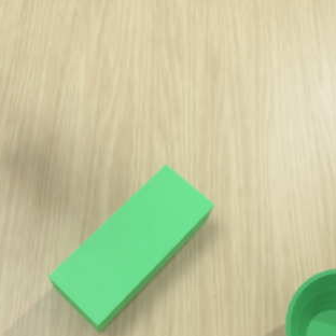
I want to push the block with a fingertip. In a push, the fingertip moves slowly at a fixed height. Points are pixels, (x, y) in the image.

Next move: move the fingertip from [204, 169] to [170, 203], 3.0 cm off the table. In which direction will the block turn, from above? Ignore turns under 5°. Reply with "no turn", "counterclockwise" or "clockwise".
no turn
